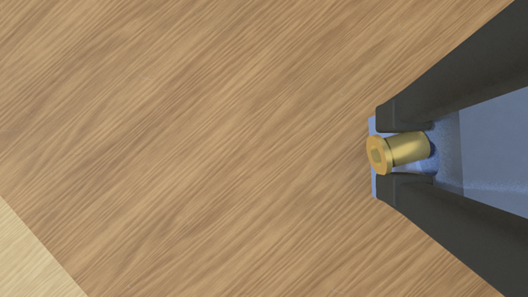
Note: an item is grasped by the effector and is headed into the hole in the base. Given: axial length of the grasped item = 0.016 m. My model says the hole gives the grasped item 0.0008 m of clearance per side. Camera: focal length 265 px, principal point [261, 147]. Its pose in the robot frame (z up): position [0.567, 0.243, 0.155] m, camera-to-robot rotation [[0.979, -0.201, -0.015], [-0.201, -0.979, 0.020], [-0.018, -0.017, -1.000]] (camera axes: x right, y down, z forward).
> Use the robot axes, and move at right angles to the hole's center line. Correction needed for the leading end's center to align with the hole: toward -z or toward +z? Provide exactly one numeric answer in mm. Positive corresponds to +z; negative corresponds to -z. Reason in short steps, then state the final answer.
Move toward the bottom of the picture ≈ 5.5 mm, along [-0.16, -0.99, 0.02]
Move further from the camera ≈ 0.4 mm, along [0.00, -0.02, -1.00]
z: 5.5 × 0.02 + 0.4 × -1.0 = -0.3 mm
Final answer: -0.3
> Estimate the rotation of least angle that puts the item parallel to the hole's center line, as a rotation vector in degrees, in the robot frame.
[0, 0, -12]
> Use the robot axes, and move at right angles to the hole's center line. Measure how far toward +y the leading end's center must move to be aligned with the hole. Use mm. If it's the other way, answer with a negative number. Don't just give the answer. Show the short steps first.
Move toward the bottom of the picture ≈ 5.5 mm, along [-0.16, -0.99, 0.02]
Move further from the camera ≈ 0.4 mm, along [0.00, -0.02, -1.00]
y: 5.5 × -0.99 + 0.4 × -0.02 = -5.5 mm
Final answer: -5.5
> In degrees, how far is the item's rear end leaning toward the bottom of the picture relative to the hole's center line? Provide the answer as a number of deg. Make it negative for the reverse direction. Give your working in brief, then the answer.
Leading end at [419, 144]
10 mm back along its center line: [393, 151]
If it were straight, that would be at [392, 145]
The difference has a component of 5.7 px toward the bottom of the picture
At about 2.75 px/mm, that's 5.7 / 2.75 = 2.1 mm
Its rear end leans asin(2.1 / 10) = 12° that way, so its leading end points toward the top of the picture
Final answer: +12
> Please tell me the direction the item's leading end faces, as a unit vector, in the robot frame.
[1.00, 0.05, -0.01]
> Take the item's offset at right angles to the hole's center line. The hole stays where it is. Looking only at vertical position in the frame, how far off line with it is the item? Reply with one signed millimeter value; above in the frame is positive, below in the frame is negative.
+5.5 mm
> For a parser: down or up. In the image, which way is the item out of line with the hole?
up
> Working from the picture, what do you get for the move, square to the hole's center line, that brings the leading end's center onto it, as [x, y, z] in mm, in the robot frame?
[-0.9, -5.5, -0.3]
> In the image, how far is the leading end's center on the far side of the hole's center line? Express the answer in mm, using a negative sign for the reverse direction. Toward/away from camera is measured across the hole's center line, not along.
-0.4
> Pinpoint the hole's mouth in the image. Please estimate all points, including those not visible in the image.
[426, 159]
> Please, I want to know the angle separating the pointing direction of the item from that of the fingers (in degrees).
89°
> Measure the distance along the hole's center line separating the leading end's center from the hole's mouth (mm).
2.2 mm
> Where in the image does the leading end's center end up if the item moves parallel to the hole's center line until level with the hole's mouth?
[425, 144]
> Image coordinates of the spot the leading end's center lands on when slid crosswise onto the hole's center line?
[420, 159]
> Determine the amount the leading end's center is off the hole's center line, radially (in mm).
5.5 mm
